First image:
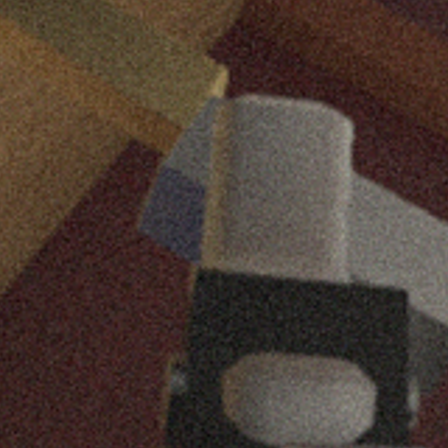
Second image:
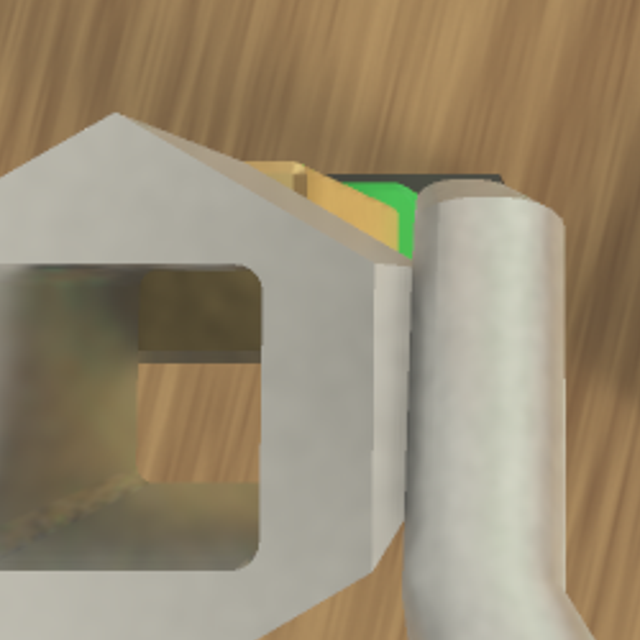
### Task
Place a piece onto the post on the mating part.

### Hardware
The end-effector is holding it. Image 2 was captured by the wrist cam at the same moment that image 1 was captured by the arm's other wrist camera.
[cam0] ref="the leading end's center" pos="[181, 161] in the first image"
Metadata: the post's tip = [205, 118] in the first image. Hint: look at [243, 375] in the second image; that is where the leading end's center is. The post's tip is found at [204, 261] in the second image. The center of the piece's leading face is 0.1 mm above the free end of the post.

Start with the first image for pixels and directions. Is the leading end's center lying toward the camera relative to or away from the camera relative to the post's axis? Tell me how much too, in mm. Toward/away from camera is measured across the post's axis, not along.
Toward, 1 mm

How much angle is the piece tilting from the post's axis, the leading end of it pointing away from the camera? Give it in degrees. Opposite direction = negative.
0

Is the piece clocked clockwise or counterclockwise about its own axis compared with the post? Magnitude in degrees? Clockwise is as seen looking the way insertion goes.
0 degrees

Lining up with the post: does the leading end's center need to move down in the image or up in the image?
Up
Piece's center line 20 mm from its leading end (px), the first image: [332, 249]
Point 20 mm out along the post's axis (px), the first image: [355, 205]
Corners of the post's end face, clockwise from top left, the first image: [227, 74], [220, 110], [184, 161], [188, 128]
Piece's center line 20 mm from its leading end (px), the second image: [183, 394]
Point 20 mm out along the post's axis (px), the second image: [137, 257]
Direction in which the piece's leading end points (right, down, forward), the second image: [0.00, 0.12, 0.99]
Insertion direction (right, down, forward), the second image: [0.00, 0.12, 0.99]
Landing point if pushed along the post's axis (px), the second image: [243, 375]
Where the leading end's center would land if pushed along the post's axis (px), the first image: [180, 160]

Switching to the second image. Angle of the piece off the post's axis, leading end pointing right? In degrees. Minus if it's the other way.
0
